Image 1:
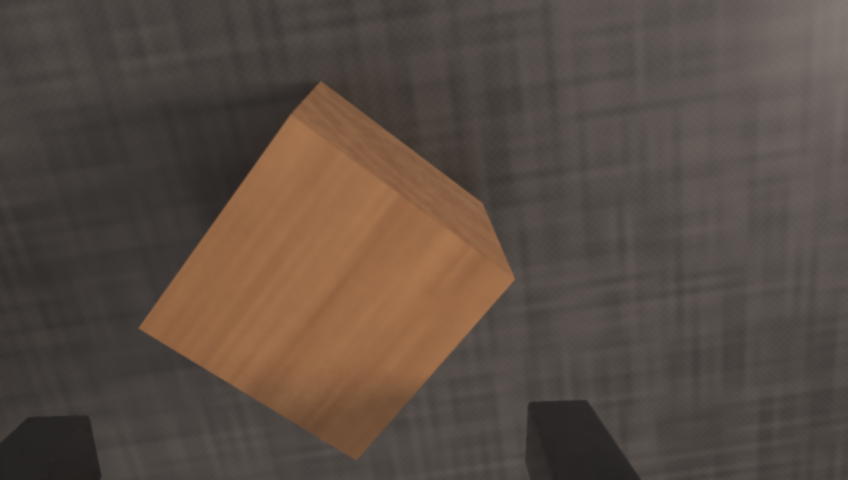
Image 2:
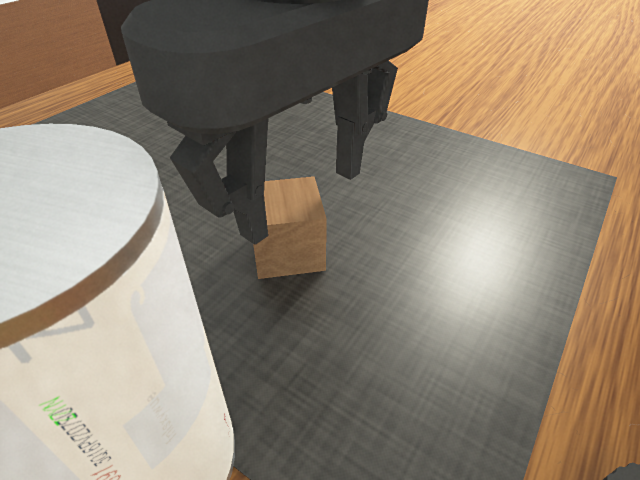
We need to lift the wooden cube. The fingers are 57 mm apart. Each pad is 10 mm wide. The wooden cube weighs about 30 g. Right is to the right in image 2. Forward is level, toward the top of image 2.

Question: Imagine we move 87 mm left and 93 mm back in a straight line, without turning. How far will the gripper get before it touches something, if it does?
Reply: About 25 mm
